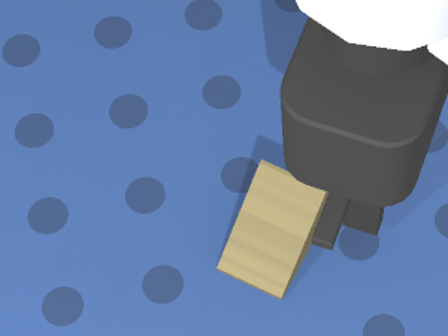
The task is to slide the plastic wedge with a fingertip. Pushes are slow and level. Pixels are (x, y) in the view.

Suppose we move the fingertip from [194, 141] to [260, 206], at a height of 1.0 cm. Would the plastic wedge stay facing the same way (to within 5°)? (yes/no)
yes
